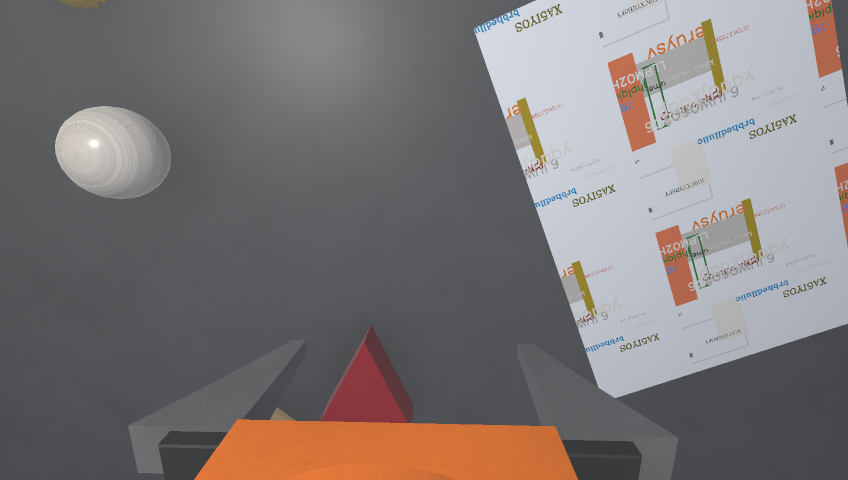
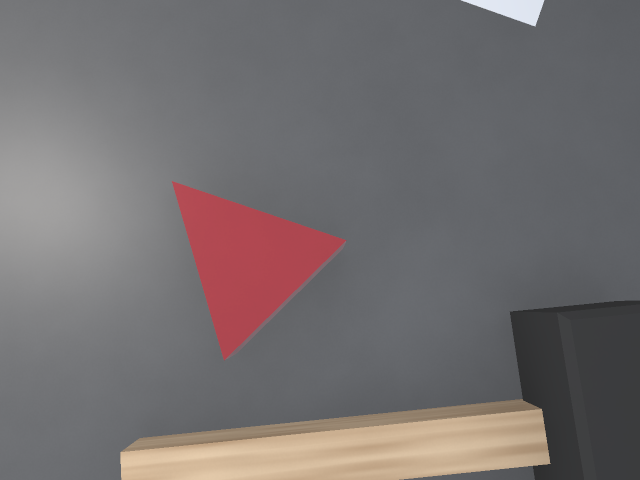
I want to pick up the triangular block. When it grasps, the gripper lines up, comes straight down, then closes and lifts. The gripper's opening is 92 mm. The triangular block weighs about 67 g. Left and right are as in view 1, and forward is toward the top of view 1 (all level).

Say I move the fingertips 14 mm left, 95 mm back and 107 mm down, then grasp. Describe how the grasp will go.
A finger hits the triangular block on the way in.

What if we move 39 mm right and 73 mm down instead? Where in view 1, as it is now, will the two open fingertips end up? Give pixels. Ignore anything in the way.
[407, 287] and [557, 288]

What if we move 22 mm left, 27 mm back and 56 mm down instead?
[303, 338] and [458, 341]
